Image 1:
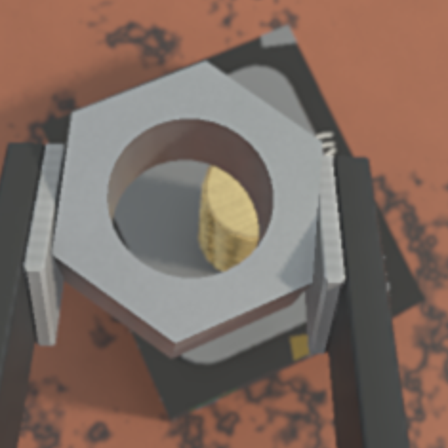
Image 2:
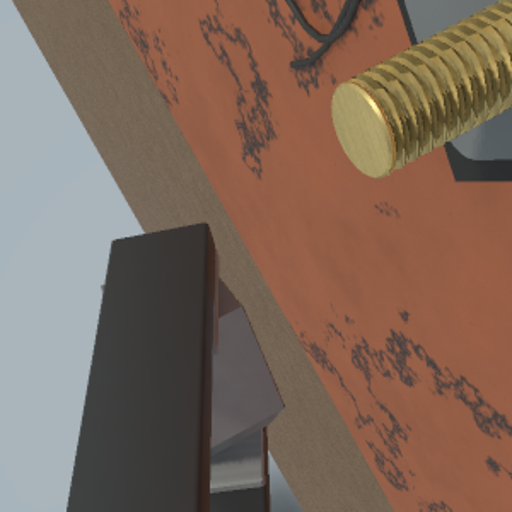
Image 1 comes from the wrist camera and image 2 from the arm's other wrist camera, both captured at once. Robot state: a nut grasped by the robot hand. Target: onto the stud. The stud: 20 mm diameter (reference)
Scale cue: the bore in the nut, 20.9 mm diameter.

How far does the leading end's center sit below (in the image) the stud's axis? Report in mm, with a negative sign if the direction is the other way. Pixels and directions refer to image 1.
17.6

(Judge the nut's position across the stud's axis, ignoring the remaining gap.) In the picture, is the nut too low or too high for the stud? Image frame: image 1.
It's too low in the picture.

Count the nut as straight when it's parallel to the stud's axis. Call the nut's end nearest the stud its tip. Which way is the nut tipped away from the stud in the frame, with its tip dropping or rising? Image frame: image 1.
dropping

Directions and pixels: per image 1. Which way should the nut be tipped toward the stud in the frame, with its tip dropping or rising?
rising

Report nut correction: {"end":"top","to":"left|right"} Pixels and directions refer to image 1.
{"end":"top","to":"left"}

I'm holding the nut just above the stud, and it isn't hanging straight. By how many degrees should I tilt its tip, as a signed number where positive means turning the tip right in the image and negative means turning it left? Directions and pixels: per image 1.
1.9°

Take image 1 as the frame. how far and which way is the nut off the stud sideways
13.3 mm left

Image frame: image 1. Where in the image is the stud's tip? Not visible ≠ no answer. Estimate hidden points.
x=254, y=188

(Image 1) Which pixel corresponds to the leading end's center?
x=185, y=229

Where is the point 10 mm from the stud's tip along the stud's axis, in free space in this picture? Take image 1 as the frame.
x=259, y=174

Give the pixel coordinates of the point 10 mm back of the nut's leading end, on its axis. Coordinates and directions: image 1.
x=188, y=211

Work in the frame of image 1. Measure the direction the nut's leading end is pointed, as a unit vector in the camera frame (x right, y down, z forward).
[-0.09, 0.24, 0.97]

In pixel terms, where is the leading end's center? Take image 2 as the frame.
x=232, y=337

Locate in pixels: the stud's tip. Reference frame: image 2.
x=359, y=133

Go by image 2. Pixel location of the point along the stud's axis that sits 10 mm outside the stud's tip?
x=315, y=156

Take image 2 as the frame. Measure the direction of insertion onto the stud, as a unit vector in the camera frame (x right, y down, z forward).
[0.85, -0.50, 0.18]

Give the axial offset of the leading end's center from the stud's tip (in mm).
41.9

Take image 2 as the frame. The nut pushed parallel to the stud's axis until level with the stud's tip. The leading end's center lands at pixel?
x=422, y=228

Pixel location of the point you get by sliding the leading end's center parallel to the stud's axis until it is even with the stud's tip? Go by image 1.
x=184, y=279

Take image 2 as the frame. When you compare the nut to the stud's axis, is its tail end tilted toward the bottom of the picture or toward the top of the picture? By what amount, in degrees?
2.5 deg up

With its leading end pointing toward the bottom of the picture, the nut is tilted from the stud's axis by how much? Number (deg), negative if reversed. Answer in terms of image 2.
2.5
